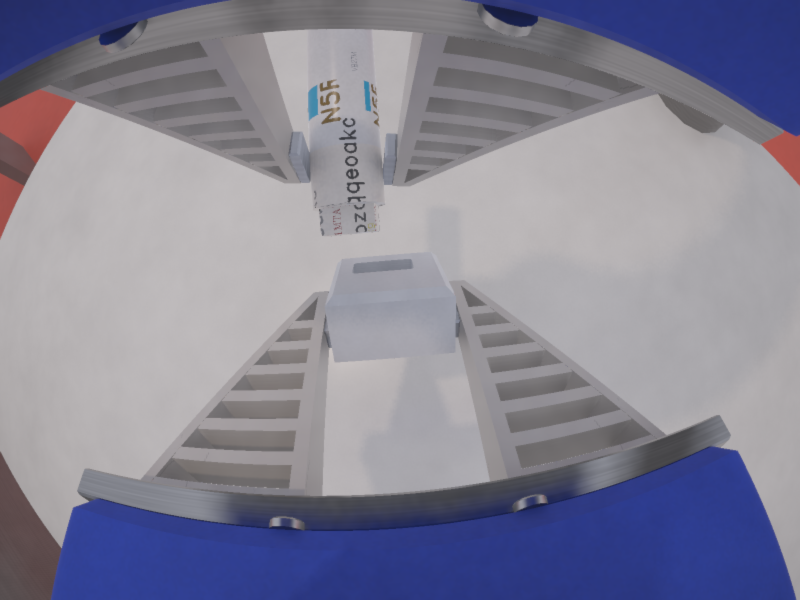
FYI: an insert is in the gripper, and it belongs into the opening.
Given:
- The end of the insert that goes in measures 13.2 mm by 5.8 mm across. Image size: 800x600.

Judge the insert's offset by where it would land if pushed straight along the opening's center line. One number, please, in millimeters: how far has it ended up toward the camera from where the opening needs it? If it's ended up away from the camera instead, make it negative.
+1.8 mm
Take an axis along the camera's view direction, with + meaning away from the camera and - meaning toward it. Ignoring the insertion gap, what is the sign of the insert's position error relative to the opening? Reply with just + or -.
-
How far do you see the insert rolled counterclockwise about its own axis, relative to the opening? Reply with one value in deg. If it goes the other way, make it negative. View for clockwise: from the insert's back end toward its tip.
-9
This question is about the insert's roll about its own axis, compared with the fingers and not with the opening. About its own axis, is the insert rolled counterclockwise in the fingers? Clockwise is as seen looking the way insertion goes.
No
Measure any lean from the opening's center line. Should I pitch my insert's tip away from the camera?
Yes.
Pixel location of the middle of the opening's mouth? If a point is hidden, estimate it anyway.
(382, 265)
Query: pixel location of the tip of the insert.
(351, 233)
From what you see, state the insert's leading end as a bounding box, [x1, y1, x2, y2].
[322, 231, 379, 236]
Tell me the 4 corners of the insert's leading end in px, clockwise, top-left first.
(322, 236), (374, 231), (379, 231), (329, 236)
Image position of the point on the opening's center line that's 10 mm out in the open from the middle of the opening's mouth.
(379, 227)
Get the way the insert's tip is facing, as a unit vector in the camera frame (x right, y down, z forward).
[0.08, 0.99, 0.13]
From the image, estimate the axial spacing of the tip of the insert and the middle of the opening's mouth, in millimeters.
9.5 mm
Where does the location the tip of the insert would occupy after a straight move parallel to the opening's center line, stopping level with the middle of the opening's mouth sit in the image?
(355, 271)
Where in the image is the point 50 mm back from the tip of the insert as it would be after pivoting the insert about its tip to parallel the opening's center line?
(332, 24)
